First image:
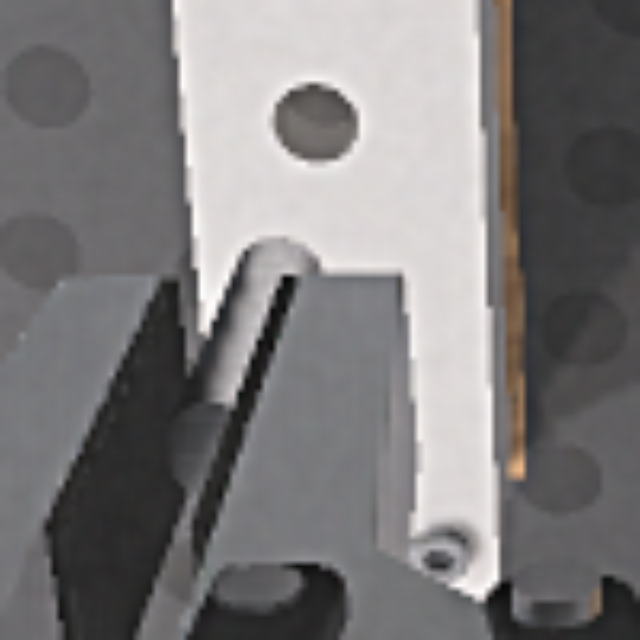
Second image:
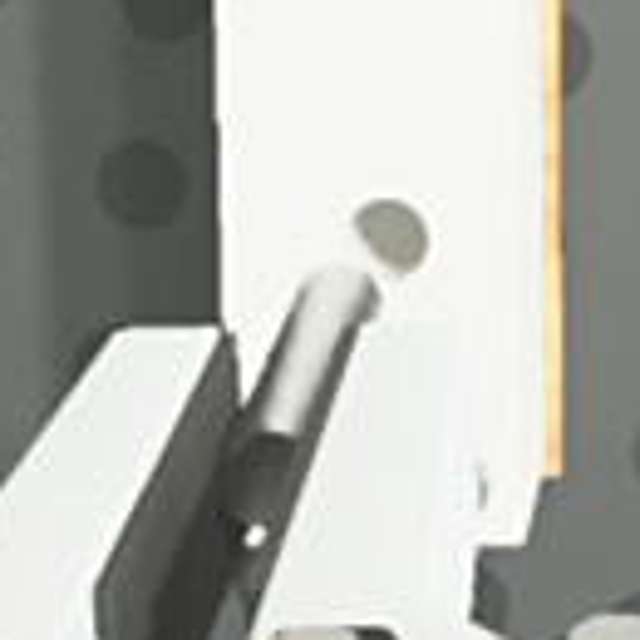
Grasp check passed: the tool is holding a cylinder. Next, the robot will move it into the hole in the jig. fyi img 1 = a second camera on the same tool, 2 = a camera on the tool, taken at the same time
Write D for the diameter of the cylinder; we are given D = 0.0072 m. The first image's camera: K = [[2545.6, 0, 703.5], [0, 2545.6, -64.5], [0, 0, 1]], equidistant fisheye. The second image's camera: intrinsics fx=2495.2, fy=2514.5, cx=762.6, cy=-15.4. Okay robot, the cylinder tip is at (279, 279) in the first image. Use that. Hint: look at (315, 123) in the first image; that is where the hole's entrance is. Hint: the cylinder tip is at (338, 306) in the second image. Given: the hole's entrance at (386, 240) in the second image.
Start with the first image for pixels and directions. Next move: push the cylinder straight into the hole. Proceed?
Not yet. Tilt the cylinder's back end 3 deg to the right and 7 deg away from the viewer, pivoting on its tip. Shift the cylinder 0.6 mm toward the viewer. Then guide it straight in.
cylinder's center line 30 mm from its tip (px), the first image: (217, 448)
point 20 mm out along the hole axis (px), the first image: (288, 234)
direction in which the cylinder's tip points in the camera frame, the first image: [-0.02, -0.25, 0.97]
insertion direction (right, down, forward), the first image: [-0.03, -0.37, 0.93]
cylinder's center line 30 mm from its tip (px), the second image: (271, 477)
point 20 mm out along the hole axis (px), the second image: (351, 295)
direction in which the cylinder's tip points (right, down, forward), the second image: [-0.02, -0.25, 0.97]
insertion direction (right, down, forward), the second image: [-0.01, -0.12, 0.99]
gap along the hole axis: 26.2 mm
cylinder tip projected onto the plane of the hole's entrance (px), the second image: (386, 232)
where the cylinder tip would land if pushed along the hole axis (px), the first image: (316, 130)
